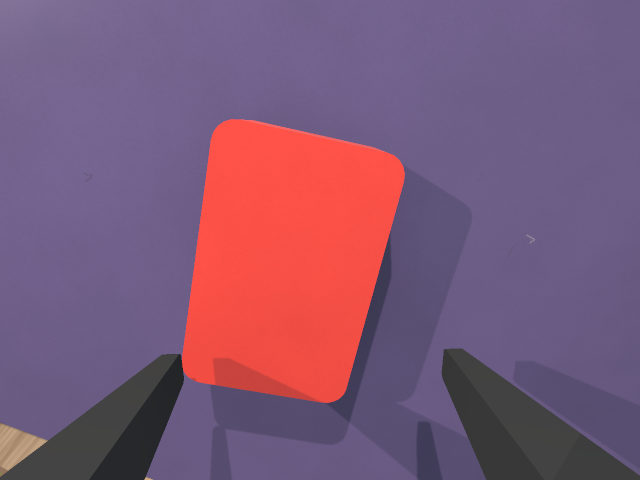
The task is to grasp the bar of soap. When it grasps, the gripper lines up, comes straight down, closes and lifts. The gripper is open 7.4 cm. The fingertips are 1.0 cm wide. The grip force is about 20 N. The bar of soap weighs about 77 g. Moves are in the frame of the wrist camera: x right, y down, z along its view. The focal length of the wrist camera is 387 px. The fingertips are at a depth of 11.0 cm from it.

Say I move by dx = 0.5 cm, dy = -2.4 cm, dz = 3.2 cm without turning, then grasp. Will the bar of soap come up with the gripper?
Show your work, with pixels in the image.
Open fingertips: (226, 272) and (428, 269)
Their height above the table: -0.6 cm
Way in: a finger hits the bar of soap at (207, 320).
Answer: No.

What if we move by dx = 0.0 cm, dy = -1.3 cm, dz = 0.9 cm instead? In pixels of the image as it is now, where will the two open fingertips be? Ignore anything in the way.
(192, 316) and (433, 311)

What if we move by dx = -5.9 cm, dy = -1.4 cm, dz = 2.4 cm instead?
(35, 302) and (251, 299)

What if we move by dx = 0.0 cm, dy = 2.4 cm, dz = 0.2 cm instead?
(185, 445) and (440, 439)
